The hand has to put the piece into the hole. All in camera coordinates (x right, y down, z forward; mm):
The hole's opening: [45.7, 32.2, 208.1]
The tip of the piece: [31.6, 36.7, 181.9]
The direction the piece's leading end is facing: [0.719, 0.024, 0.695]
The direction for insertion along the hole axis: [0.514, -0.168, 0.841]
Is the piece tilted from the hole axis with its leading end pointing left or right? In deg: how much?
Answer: 16 degrees right
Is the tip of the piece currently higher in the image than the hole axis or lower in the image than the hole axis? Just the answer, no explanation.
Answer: higher
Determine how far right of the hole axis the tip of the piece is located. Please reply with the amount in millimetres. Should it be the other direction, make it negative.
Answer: 1.6
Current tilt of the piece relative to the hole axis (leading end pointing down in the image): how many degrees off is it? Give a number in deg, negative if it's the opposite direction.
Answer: 9
